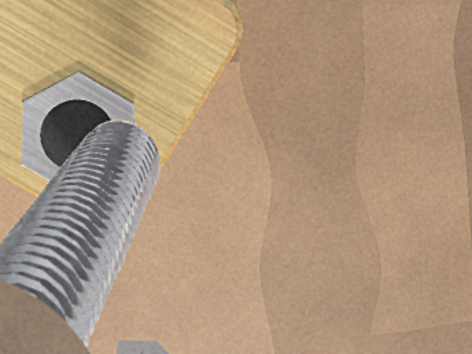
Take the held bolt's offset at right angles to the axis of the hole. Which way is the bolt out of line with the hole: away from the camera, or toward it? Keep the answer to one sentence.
It is out of line toward the camera.
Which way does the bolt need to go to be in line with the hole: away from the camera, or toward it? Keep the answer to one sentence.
It needs to go away from the camera.
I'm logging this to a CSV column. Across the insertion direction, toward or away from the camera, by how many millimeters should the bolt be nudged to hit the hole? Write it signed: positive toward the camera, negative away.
-10.2
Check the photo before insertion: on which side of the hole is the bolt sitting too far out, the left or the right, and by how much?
The right, 9.3 mm
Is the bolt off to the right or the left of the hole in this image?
The right
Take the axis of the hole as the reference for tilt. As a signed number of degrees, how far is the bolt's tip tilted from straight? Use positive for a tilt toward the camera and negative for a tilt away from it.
-5°
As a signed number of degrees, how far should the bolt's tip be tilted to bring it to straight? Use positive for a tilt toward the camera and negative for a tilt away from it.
+5°
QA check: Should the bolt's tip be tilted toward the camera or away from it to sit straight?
The tip should be tilted 5° toward the camera.
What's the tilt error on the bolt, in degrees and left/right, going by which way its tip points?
9° right
